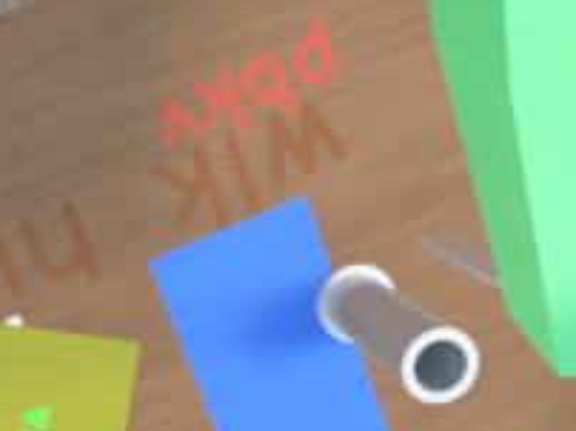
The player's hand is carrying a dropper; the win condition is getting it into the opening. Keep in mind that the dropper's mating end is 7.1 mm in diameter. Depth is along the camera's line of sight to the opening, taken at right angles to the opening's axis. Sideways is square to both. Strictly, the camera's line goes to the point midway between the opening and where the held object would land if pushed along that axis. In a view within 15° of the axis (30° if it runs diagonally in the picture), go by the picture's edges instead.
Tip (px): [421, 240]
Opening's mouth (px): [440, 366]
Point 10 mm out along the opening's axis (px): [462, 382]
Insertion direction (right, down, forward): [-0.08, -0.28, 0.96]
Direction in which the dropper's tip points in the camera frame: [-0.03, -0.21, 0.98]
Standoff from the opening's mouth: 14.2 mm
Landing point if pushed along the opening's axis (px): [392, 226]
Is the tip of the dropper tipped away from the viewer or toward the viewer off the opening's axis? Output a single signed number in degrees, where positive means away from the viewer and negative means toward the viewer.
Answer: 4.5
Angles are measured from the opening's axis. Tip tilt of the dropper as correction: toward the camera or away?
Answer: As correction, the tip should be tilted 4.5° toward the camera.
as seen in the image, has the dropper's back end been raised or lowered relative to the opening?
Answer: it's been raised.
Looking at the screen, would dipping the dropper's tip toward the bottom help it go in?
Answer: No
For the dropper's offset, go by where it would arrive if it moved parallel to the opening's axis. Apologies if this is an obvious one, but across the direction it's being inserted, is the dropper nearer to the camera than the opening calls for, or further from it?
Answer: nearer
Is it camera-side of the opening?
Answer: Yes.
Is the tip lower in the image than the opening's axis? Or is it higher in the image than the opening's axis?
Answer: Higher
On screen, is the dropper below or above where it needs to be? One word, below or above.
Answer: above
